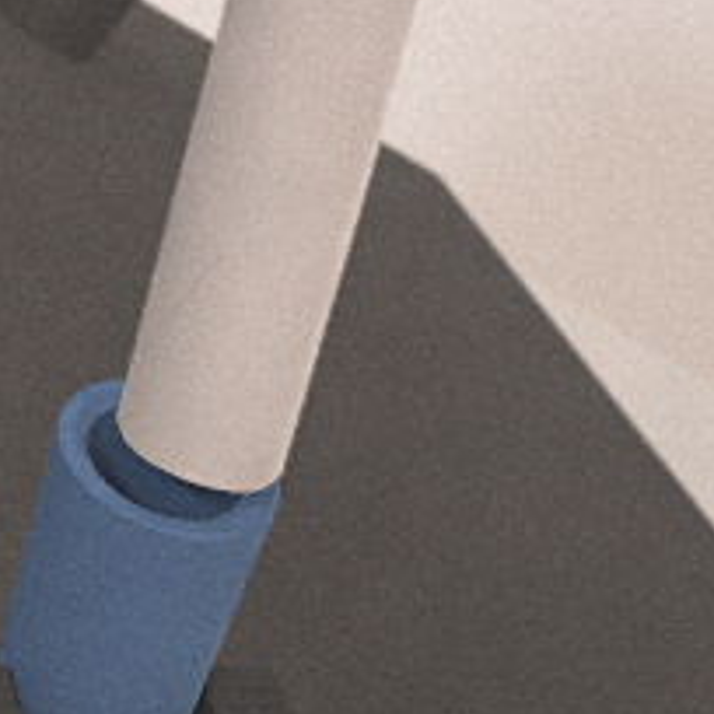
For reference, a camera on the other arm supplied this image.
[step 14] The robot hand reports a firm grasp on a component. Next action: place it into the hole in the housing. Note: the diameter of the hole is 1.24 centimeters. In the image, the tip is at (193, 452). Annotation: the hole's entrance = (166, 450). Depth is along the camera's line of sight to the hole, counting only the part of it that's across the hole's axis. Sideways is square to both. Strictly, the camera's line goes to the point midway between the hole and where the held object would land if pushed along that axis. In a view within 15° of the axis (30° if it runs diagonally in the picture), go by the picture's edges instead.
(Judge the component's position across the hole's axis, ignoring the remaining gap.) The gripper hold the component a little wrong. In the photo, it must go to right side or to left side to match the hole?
Left side
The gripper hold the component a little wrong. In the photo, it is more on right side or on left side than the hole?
Right side
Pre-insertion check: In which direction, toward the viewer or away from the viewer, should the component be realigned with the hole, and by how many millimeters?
Away from the viewer, 6.3 mm
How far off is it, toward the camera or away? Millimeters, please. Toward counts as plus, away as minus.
+6.3 mm
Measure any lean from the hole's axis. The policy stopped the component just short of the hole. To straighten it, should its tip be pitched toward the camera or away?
Its tip should be pitched away from the camera.
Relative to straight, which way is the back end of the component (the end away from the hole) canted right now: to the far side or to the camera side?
Far side
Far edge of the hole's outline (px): (182, 405)
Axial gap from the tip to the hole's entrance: 6.5 mm
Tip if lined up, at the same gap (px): (185, 393)
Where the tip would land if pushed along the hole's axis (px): (173, 511)
